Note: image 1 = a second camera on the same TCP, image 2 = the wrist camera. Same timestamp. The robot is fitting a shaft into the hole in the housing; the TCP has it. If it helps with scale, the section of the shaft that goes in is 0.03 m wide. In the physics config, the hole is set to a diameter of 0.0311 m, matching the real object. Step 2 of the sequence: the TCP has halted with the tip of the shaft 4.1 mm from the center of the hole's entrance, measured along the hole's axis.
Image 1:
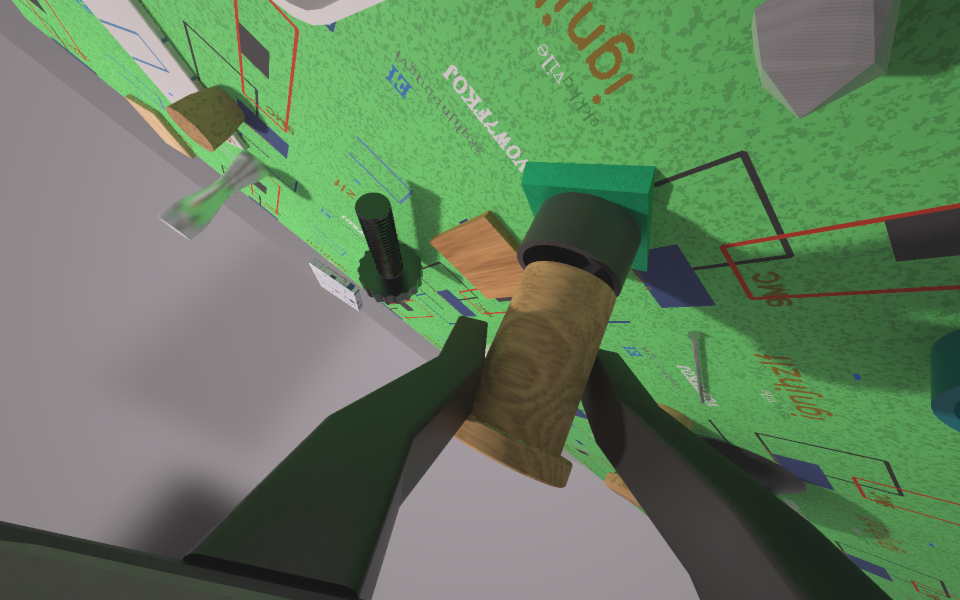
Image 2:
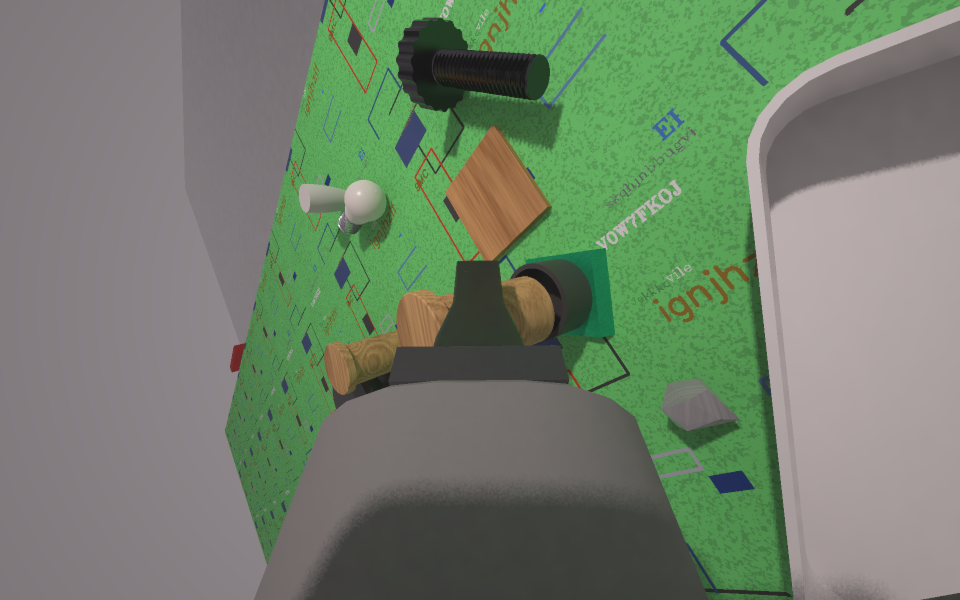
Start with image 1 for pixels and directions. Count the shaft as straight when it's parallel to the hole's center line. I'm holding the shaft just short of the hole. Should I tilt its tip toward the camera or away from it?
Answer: Away from the camera.
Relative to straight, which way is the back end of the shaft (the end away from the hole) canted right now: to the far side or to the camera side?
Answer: Far side
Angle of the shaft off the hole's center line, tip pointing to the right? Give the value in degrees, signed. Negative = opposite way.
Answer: -2
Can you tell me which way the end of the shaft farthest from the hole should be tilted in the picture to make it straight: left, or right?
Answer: Left
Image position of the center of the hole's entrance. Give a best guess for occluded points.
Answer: (565, 274)
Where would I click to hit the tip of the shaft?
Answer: (568, 286)
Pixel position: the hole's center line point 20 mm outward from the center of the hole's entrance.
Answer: (541, 326)
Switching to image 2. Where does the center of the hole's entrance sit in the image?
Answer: (534, 302)
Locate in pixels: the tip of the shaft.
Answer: (528, 309)
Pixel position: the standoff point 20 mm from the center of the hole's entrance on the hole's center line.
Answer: (501, 311)
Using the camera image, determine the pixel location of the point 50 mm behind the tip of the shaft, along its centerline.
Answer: (430, 340)
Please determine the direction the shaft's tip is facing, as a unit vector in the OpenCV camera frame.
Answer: [0.79, -0.21, 0.58]
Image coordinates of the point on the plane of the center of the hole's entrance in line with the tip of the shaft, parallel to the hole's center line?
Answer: (534, 307)
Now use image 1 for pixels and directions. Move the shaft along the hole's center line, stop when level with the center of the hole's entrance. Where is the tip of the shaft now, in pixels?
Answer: (573, 276)
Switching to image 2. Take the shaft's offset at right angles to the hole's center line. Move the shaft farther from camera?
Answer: No
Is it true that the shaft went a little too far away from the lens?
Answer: Yes
